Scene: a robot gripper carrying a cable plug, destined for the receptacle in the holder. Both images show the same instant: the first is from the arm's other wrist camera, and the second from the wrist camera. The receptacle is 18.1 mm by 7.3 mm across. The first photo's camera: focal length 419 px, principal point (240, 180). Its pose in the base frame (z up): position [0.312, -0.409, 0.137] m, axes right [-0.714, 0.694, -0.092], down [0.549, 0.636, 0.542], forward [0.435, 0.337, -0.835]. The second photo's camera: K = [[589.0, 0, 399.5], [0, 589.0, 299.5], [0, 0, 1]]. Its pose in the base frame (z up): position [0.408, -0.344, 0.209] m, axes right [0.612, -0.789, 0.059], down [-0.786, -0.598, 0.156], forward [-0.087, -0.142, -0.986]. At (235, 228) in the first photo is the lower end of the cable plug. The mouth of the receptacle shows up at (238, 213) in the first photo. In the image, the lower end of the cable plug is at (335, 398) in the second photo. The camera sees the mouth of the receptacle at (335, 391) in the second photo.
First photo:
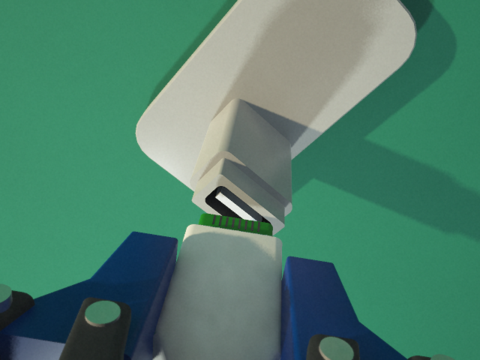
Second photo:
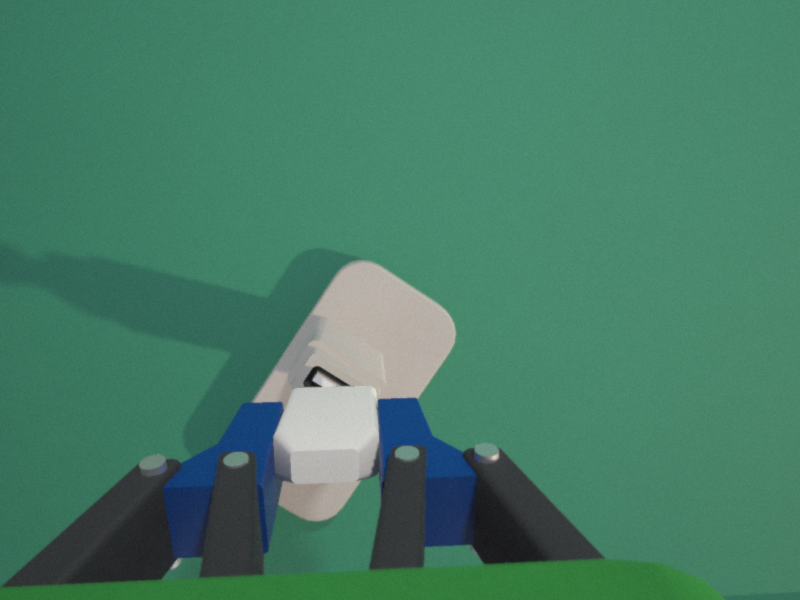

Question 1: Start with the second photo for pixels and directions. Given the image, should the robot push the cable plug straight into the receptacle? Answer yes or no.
No. Twist the cable plug 35 degrees clockwise, as seen from its tail end. Then guide it straight in.
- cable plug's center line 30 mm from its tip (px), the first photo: (219, 333)
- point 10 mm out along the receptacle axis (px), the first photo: (234, 239)
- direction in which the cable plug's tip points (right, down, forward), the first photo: [0.09, -0.54, 0.84]
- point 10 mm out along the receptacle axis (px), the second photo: (334, 403)
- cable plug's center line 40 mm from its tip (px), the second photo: (325, 463)
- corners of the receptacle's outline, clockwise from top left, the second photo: (315, 363), (370, 398), (356, 419), (300, 385)
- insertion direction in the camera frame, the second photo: [-0.06, -0.16, 0.99]
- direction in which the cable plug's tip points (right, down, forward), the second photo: [-0.06, -0.16, 0.99]
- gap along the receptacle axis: 6.0 mm
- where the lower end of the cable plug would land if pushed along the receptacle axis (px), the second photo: (336, 391)
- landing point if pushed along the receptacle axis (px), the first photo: (238, 213)

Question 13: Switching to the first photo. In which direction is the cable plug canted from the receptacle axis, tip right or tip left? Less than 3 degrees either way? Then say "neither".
neither
